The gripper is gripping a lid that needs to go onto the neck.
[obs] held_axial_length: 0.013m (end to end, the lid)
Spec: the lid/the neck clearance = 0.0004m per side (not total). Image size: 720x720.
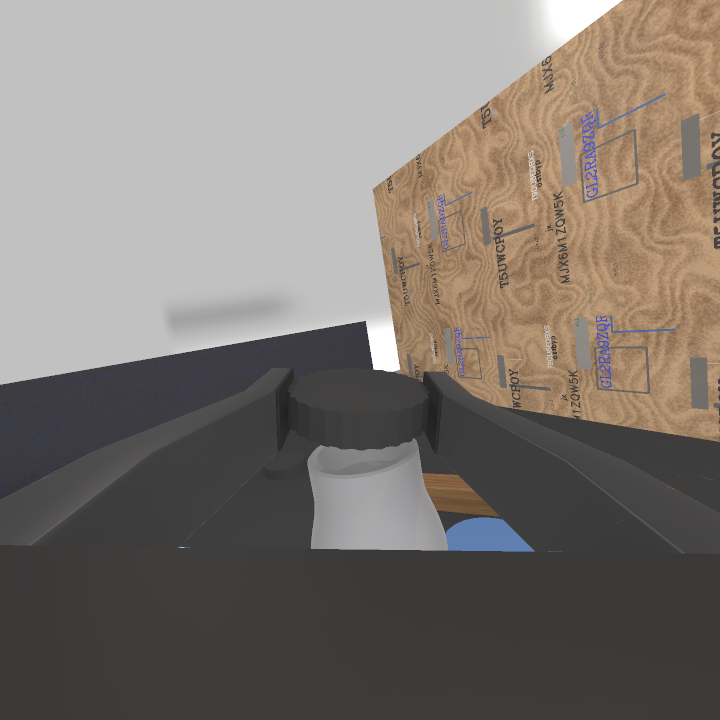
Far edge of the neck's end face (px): (359, 431)
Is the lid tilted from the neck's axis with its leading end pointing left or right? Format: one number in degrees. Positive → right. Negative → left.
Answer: -10
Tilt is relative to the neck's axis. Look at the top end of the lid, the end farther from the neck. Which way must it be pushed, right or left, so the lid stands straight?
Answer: Left
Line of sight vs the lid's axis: 67 deg
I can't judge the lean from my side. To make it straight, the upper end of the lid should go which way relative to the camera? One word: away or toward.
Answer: away
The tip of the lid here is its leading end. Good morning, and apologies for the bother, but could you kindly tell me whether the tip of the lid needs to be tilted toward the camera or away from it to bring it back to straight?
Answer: Toward
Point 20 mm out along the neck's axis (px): (354, 405)
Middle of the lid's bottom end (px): (357, 416)
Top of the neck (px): (362, 448)
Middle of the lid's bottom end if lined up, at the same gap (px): (355, 409)
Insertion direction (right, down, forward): [0.16, 0.98, 0.13]
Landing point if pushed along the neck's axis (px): (365, 458)
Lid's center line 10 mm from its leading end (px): (358, 392)
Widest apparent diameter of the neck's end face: 107 px
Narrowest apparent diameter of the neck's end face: 42 px
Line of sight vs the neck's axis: 68 deg
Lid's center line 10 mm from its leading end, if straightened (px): (353, 392)
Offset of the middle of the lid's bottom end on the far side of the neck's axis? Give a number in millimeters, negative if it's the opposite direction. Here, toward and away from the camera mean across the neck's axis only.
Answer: -11.1
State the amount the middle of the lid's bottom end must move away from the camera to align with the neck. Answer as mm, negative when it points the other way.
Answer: 11.1
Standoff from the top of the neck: 18.3 mm
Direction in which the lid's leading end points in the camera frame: [-0.02, 0.97, 0.23]
